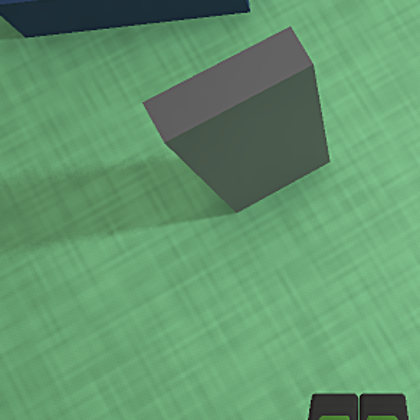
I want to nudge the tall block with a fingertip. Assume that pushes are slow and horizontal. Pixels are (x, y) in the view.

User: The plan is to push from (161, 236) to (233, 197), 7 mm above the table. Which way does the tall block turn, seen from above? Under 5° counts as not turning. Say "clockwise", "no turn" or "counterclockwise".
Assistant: no turn
